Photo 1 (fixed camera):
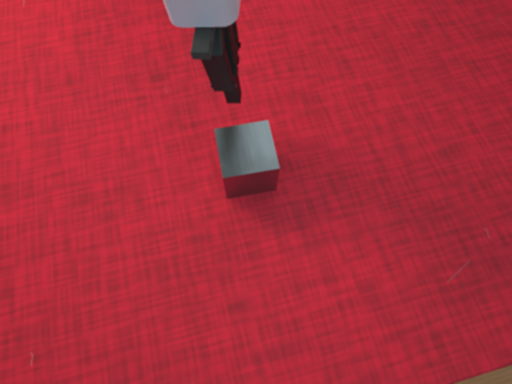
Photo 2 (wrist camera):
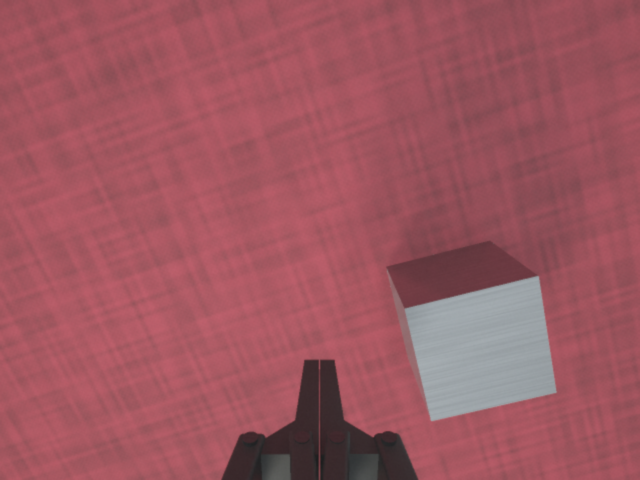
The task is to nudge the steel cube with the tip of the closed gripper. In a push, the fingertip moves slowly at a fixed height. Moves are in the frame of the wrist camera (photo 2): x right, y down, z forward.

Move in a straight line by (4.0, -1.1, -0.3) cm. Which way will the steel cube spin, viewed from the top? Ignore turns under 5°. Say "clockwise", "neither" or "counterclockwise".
neither
